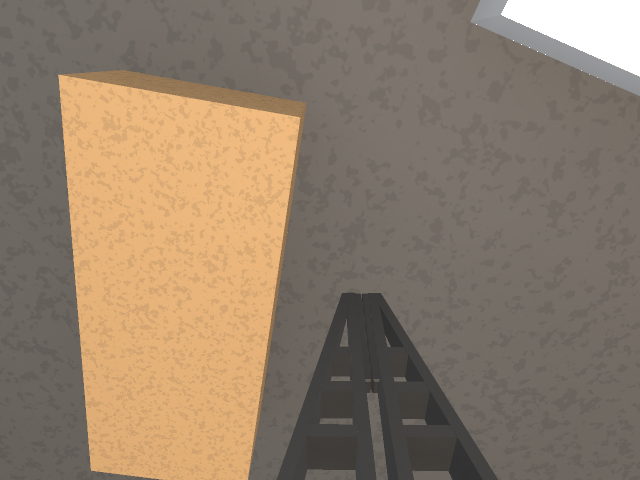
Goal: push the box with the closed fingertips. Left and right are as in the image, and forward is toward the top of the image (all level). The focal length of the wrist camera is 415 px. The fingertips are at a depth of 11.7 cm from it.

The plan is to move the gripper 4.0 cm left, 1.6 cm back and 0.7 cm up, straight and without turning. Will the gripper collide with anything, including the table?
Yes.

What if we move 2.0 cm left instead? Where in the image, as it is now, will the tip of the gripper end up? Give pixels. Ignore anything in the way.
[290, 298]

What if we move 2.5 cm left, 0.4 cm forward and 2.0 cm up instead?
[264, 329]
